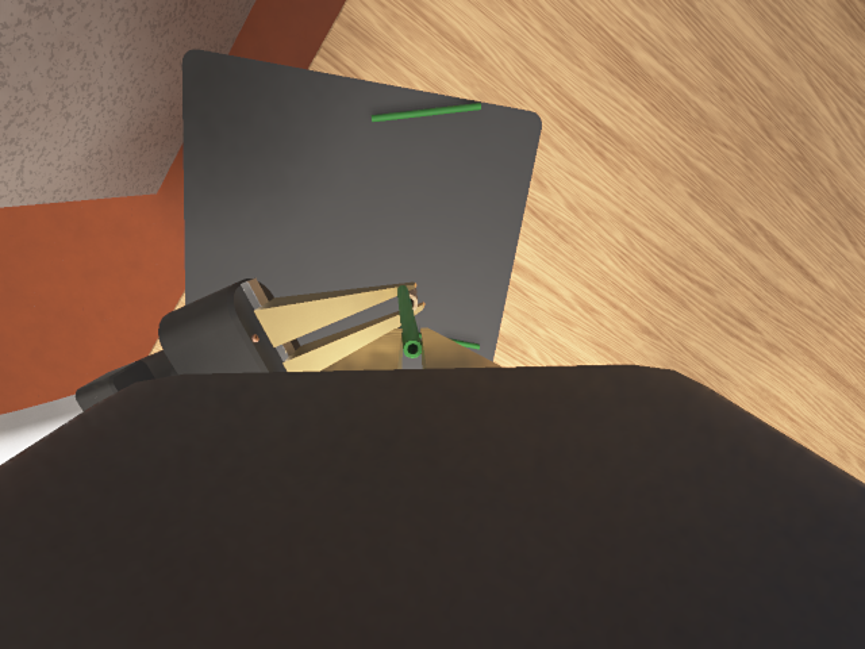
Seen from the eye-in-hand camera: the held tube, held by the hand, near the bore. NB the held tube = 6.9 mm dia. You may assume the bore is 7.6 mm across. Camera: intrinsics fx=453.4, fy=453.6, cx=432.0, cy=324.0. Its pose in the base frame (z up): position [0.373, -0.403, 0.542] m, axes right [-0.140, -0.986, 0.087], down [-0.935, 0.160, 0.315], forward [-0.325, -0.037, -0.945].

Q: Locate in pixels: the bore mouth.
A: [408, 303]
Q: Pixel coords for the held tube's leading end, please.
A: [402, 290]
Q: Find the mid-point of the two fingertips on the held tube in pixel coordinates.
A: [411, 337]
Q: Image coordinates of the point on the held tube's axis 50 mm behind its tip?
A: [405, 308]
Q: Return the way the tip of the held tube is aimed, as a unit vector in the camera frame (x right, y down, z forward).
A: [-0.09, -0.25, 0.96]
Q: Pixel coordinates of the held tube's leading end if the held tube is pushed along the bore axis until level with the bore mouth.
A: [402, 290]
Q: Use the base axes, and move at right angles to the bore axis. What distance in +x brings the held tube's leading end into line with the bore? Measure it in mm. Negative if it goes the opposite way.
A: -8
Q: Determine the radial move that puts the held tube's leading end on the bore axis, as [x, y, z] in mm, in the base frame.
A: [-8.5, -2.1, 0.6]
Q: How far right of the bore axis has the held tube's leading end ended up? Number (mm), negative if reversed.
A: -3
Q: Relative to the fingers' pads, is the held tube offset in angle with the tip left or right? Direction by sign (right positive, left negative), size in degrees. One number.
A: -3
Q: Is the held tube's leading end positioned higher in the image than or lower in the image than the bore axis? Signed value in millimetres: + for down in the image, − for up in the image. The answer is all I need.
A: -8
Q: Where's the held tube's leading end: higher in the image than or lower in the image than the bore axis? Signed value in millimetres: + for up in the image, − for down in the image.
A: 8
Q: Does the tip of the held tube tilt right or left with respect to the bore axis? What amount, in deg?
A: left, 2°
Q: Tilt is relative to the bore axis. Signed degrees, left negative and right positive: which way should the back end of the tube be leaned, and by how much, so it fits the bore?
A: -2°
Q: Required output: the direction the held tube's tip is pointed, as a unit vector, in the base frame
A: [-0.07, 0.02, -1.00]
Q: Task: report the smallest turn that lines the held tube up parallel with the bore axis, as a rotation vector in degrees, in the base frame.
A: [-3, 0, 0]
